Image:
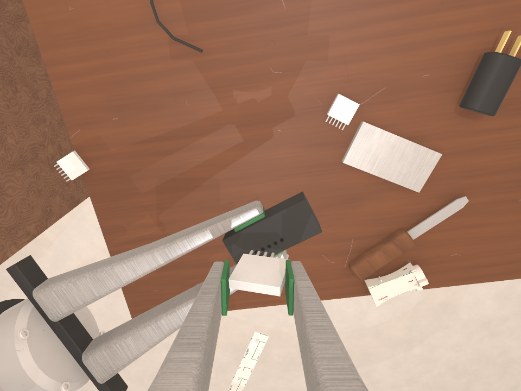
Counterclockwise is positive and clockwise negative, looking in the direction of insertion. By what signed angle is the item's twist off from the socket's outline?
-29°
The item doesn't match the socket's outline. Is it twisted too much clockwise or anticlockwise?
clockwise
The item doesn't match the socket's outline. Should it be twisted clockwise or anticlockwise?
anticlockwise
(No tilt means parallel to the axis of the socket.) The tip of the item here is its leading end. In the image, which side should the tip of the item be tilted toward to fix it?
Left
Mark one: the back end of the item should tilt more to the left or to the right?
right
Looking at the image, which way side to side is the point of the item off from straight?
Right
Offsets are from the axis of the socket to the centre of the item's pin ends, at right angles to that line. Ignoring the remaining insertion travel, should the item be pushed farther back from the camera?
No.
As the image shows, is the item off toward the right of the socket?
Yes
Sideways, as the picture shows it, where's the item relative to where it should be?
Too far right
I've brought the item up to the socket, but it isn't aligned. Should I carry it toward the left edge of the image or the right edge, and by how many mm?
The left edge, 2.0 mm
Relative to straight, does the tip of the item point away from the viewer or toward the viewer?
toward
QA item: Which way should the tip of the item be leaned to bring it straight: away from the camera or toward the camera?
The tip should be leaned 9° away from the camera.
